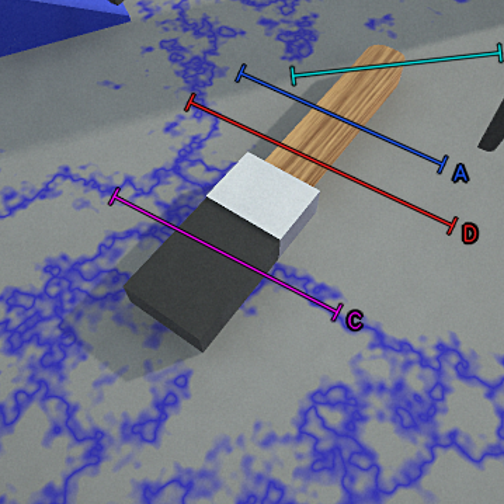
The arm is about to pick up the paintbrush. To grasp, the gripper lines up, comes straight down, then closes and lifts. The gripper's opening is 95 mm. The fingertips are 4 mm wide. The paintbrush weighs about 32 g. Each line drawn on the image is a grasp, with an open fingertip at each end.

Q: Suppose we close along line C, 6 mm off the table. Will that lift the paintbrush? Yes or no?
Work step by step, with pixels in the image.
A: Open fingertips: (114, 196) and (337, 312)
Way in: clear.
The fingers overlap it by 6 mm from their tips.
Width at the pads: 32 mm
Once gripped, the pads press on it about 5° from head-on.
Weight: about 32 g
Center of mass: (280, 184), 37 mm horizontally from the middle of where it's gripped
The pads can hold that.
Answer: Yes
